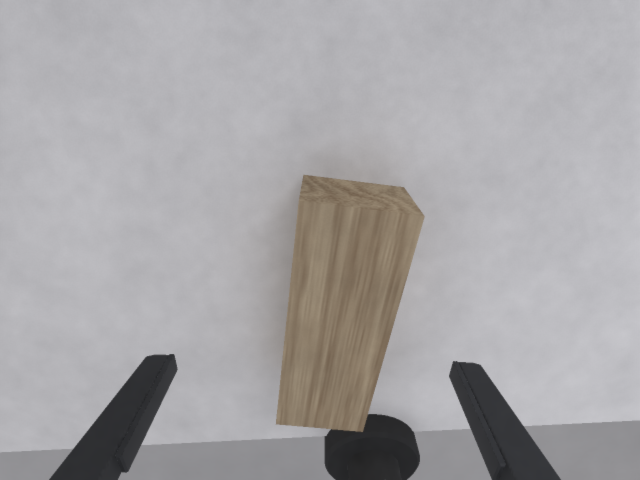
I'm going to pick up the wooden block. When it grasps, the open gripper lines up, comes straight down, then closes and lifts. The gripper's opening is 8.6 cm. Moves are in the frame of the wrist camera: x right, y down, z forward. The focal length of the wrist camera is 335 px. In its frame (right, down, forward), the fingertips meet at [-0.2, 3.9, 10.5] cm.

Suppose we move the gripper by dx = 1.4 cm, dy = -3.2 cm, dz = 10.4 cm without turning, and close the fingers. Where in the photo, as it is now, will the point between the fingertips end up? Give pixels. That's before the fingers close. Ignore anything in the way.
[338, 251]

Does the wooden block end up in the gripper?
Yes
